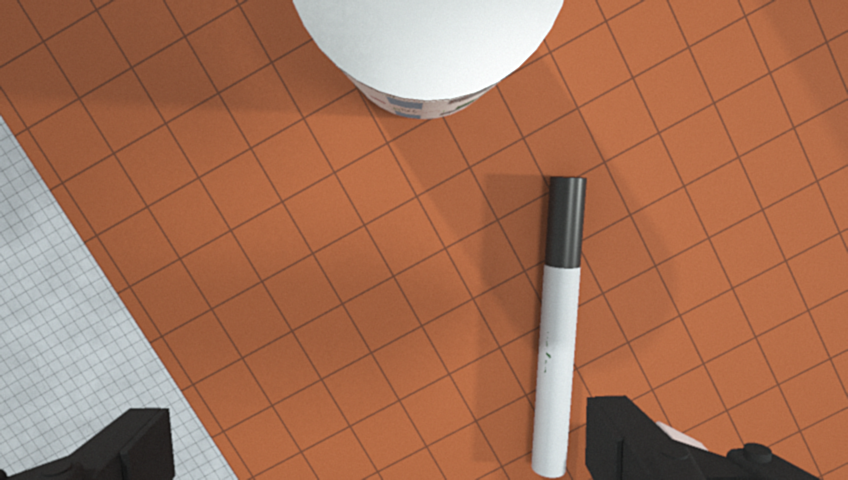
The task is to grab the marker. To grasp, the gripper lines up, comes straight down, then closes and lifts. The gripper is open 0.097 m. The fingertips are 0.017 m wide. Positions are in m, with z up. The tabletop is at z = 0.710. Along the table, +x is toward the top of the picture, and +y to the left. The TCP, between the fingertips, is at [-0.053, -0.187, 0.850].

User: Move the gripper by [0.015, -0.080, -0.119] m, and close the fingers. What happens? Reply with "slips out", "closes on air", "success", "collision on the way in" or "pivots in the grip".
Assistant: closes on air

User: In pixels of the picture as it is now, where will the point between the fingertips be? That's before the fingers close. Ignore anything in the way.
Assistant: [580, 267]

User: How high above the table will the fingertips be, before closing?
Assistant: 0.021 m

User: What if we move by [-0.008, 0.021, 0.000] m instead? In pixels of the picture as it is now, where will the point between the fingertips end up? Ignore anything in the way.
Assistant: [290, 469]

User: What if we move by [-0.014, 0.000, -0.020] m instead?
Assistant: [385, 446]

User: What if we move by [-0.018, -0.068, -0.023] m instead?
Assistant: [627, 454]

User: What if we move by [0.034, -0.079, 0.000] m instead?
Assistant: [723, 294]
